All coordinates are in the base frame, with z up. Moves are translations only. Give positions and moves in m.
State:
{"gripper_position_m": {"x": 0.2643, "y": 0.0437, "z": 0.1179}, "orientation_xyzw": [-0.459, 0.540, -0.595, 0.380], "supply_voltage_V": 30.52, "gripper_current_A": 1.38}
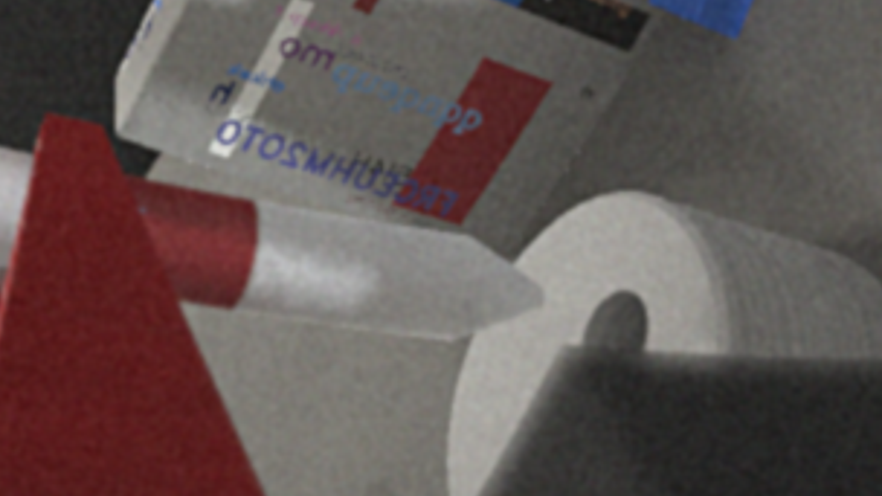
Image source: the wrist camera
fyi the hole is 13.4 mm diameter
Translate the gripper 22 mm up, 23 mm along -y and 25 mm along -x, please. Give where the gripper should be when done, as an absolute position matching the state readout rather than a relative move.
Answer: {"x": 0.2393, "y": 0.0207, "z": 0.1399}

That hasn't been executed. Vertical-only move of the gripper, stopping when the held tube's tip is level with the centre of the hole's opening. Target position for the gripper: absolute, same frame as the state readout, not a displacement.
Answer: {"x": 0.2643, "y": 0.0437, "z": 0.1027}

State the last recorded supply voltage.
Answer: 30.52 V
